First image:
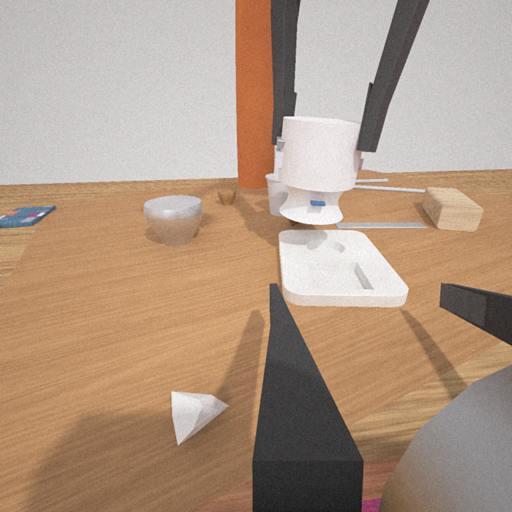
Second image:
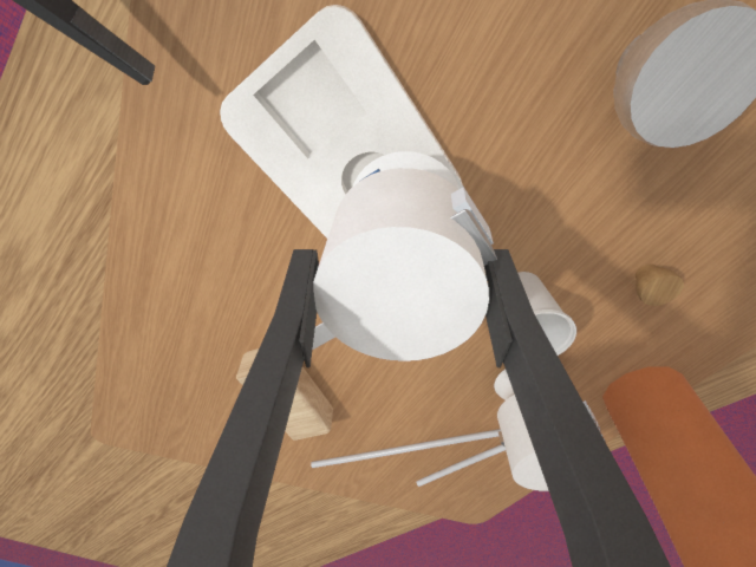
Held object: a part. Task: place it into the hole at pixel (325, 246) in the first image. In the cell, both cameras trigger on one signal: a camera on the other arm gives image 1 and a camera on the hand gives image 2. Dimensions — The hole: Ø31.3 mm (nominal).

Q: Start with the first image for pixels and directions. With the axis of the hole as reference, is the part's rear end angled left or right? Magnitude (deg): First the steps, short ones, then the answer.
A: Tip at [309, 220]
50 mm back along its center line: [319, 157]
If it were straight, that would be at [314, 157]
The difference has a component of 4.9 px right
At about 1.37 px/mm, that's 4.9 / 1.37 = 3.6 mm
Its rear end leans asin(3.6 / 50) = 4° that way, so its tip points left
Answer: right, 4 deg
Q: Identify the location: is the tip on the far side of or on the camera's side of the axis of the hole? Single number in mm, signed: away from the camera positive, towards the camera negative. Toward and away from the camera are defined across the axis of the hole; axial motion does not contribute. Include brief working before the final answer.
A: The first image: tip at [309, 220], hole at [325, 246]
The second image: tip at [405, 198], hole at [371, 181]
Let g be the gap along the axis, d the offset away from the first image's camera, and s the offset to the right in the first image
s ≈ -14.8 mm
In the first image it looks 19.9 mm out along the axis: 0.92 g + 0.4 d + 0.01 s = 19.9
In the second image it looks 7.2 mm out along the axis: 0.42 g + 0.81 d + 0.42 s = 7.2
Solving: g = 18.8 mm, d = 6.8 mm
Answer: 6.8
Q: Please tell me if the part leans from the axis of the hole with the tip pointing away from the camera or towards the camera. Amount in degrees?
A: away, 2 deg
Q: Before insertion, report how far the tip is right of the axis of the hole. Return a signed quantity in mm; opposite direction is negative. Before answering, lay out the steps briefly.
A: Tip at [309, 220], hole at [325, 246]
Gap along the axis ≈ 19.0 mm
Pushed straight in, it lands at [307, 241]
Its miss has a component of 18.1 px left
Scale that way ≈ 1.22 px/mm
Offset = 18.1 / 1.22 = 14.8 mm
Answer: -14.8
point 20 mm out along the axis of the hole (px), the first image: [327, 223]
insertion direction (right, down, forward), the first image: [0.01, 0.90, 0.44]
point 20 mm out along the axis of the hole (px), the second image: [371, 200]
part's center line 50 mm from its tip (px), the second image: [401, 258]
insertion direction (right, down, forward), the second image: [0.00, -0.62, 0.78]
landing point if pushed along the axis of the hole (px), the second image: [403, 181]
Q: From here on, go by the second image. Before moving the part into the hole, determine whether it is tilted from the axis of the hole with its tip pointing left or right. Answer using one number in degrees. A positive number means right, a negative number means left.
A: 5
